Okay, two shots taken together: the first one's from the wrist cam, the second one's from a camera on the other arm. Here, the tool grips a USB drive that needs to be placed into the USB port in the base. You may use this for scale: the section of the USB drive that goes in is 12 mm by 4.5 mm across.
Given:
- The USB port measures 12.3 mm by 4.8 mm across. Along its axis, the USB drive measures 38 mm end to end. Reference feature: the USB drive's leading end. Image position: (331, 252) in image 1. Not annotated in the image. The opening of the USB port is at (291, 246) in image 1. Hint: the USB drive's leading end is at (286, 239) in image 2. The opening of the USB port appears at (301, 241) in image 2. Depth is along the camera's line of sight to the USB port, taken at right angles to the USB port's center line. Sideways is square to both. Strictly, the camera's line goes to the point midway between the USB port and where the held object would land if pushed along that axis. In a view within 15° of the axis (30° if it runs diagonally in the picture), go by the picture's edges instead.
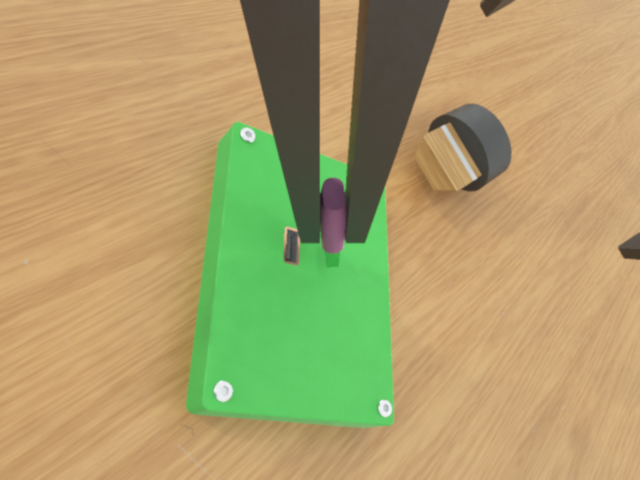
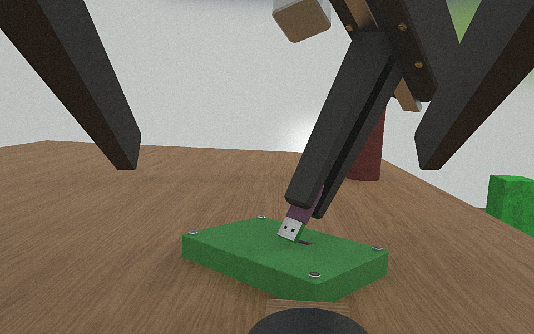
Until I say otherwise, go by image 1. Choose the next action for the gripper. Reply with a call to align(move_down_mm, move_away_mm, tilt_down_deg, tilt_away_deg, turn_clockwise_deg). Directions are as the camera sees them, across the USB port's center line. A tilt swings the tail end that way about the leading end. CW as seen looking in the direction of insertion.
align(-9.1, -10.5, 24, 25, 4)
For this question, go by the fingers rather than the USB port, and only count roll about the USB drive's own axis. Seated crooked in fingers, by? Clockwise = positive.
-4°
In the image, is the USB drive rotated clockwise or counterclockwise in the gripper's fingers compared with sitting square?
counterclockwise
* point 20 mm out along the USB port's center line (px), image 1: (323, 225)
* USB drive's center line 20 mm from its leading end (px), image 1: (332, 224)
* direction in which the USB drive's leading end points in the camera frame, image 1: [0.00, 0.48, 0.88]
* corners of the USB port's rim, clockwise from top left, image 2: (290, 240), (295, 238), (312, 243), (307, 245)
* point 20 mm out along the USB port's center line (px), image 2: (303, 208)
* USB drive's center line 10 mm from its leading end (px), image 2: (294, 223)
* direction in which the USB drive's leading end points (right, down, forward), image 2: [-0.46, 0.85, -0.25]
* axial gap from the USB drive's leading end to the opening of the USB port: 4 mm
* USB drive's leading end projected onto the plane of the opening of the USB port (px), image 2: (286, 246)
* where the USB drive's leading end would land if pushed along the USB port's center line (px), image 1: (324, 256)
